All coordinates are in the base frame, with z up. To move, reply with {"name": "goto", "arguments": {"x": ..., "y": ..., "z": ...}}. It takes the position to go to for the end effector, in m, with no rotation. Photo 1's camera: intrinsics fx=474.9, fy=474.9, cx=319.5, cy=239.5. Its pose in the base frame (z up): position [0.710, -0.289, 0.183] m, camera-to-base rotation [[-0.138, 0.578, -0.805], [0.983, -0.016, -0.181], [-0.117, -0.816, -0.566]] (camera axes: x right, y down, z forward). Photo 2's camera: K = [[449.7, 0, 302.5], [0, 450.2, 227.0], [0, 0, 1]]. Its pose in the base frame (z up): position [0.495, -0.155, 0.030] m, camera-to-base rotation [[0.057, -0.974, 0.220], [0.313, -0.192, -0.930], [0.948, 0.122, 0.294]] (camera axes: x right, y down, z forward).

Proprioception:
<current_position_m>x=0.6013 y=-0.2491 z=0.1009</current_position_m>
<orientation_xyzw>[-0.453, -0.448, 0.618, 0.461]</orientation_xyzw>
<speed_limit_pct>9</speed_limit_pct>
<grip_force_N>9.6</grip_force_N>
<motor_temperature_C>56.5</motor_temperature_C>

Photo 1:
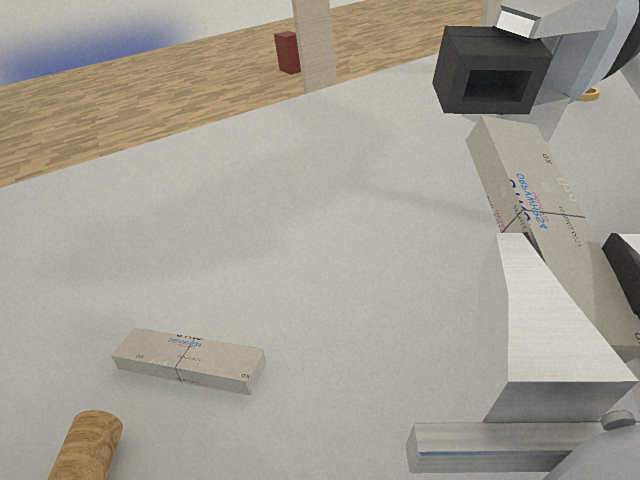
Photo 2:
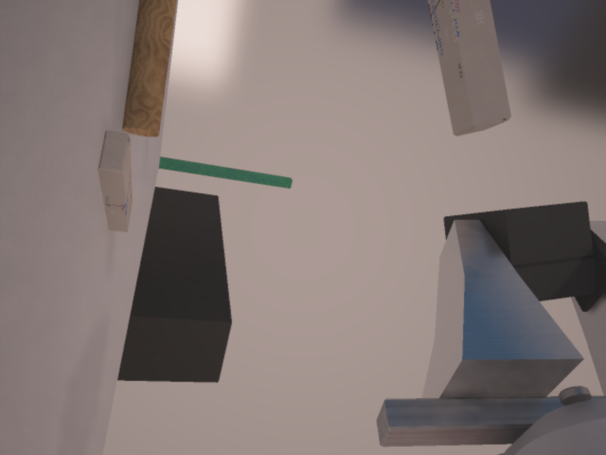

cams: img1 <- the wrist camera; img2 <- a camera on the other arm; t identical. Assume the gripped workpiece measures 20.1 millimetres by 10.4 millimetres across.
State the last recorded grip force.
9.6 N
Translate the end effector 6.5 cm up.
{"name": "goto", "arguments": {"x": 0.6013, "y": -0.2491, "z": 0.1659}}
